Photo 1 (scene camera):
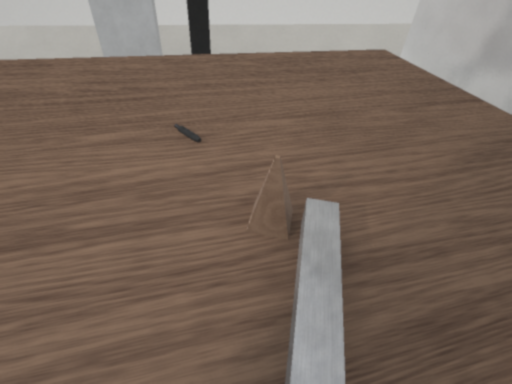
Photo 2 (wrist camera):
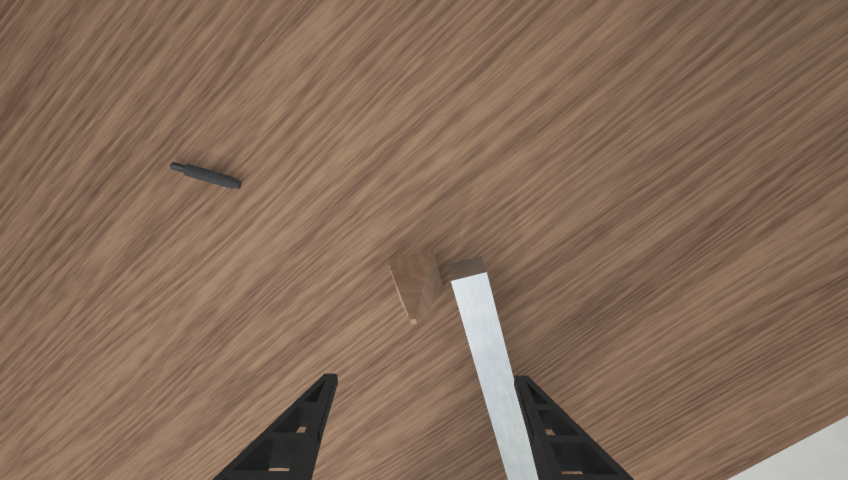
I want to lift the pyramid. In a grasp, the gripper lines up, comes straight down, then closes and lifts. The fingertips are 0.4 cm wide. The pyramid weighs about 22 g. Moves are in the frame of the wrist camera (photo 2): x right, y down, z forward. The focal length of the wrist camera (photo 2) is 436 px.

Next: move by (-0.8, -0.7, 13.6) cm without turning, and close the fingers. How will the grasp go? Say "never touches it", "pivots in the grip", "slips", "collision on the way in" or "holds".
holds

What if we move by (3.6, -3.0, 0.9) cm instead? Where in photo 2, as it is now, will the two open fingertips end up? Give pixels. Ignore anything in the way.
(429, 299) and (596, 300)

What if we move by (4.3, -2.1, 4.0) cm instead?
(442, 307) and (586, 308)

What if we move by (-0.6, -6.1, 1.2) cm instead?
(329, 224) and (493, 225)
